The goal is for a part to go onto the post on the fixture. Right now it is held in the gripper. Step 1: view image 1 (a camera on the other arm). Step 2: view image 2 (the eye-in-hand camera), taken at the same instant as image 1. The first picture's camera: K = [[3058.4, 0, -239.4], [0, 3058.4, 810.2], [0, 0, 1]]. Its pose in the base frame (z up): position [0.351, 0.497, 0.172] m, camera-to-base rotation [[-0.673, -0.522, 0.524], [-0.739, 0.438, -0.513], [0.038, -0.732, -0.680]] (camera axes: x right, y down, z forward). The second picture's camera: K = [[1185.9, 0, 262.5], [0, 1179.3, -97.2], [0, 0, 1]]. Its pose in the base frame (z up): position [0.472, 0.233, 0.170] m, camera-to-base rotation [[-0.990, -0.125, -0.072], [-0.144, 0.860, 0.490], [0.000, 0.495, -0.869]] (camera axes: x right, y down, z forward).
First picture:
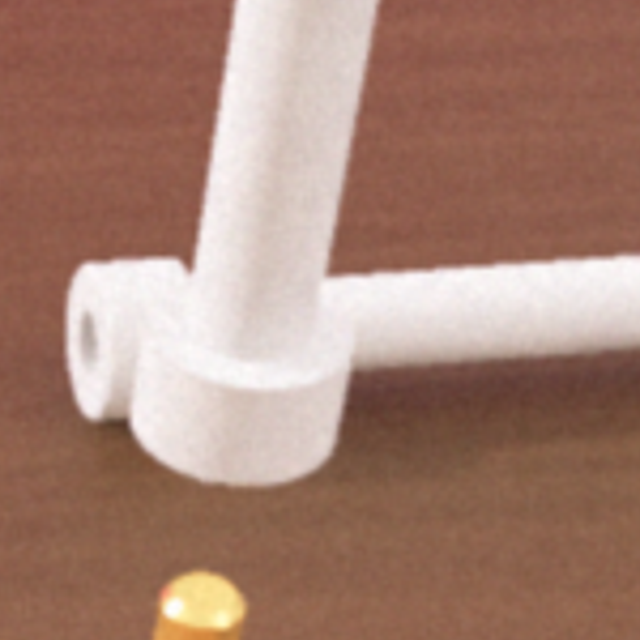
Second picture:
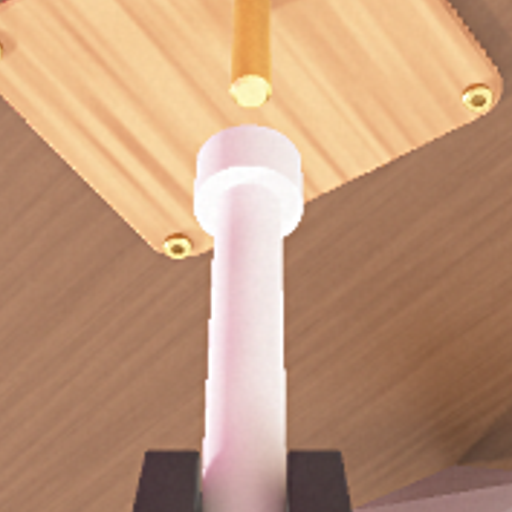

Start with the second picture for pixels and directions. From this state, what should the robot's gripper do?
It's lined up and straight, so slide it straight on.
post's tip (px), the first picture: (204, 593)
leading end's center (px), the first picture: (232, 427)
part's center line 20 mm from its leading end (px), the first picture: (274, 185)
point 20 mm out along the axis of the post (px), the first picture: (243, 373)
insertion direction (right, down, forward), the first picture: [-0.04, 0.73, 0.68]
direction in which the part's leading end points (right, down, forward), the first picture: [-0.04, 0.73, 0.68]
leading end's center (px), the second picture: (249, 163)
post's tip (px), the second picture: (250, 94)
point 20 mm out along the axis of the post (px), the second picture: (249, 187)
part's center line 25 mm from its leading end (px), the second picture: (247, 303)
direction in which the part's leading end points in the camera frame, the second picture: [0.00, -0.49, 0.87]
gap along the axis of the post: 15.3 mm
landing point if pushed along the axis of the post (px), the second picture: (250, 95)
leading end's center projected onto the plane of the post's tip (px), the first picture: (203, 593)
